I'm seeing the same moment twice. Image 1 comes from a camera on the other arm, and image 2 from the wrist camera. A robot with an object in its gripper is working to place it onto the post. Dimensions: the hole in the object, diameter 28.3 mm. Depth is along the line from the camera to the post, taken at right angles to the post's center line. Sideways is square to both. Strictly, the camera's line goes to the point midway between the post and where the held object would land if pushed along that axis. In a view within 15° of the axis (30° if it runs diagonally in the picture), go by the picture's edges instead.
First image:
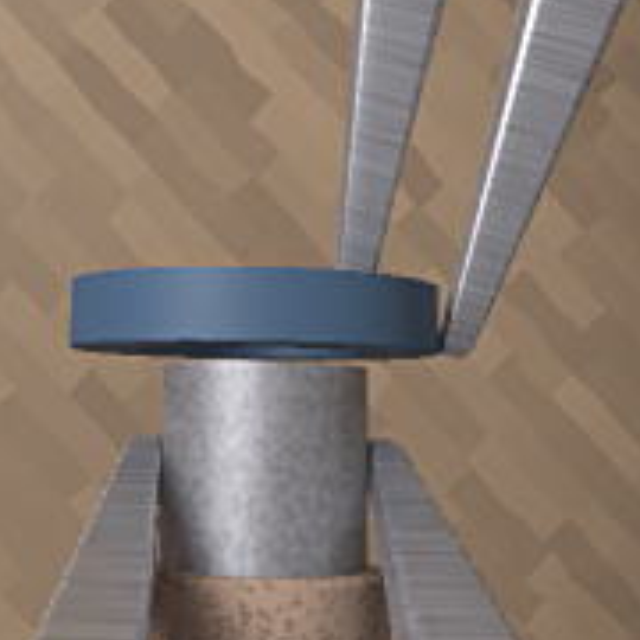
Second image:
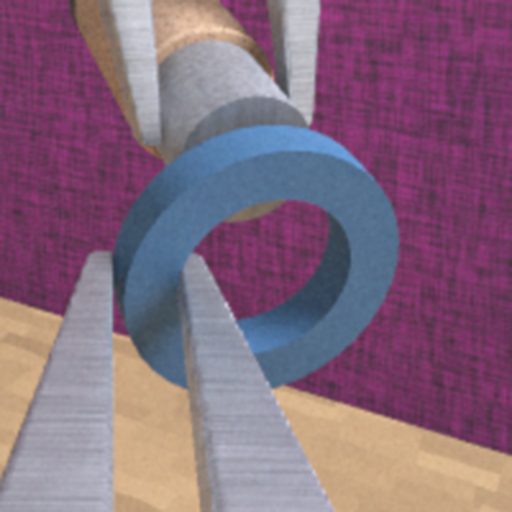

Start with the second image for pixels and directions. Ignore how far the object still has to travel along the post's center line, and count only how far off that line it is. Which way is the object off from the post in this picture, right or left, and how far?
Left, 7 mm

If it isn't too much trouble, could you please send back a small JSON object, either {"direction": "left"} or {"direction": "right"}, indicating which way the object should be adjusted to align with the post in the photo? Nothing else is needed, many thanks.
{"direction": "right"}

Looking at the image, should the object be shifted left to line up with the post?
No

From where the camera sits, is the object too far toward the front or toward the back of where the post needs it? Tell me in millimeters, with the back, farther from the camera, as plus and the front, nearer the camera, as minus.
+13 mm

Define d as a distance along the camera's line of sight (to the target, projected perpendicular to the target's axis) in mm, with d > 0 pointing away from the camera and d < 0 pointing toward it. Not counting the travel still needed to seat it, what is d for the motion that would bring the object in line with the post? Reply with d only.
-13

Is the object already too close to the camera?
No
